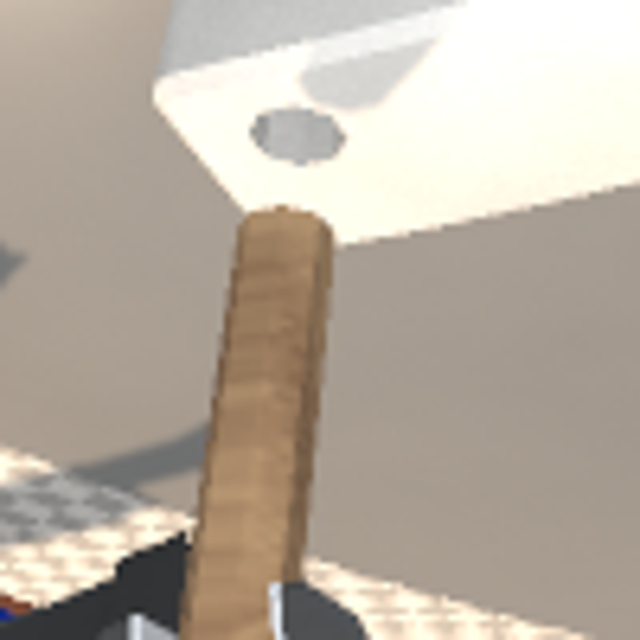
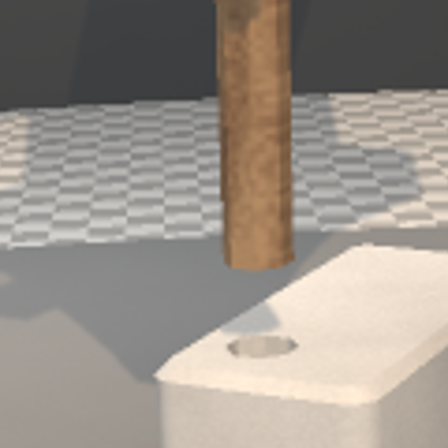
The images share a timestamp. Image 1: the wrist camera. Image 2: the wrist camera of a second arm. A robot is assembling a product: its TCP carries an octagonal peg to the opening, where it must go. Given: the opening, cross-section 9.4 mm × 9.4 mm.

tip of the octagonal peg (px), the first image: (286, 232)
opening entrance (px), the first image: (297, 136)
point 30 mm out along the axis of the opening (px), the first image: (265, 396)
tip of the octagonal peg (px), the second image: (258, 261)
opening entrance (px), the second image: (261, 346)
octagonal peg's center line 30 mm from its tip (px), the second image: (253, 37)
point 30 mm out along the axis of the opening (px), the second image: (254, 128)
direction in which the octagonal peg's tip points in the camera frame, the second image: [-0.02, 0.91, 0.41]
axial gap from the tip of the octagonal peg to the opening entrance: 11.9 mm
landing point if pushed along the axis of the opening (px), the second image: (261, 346)
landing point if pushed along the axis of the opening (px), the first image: (298, 136)
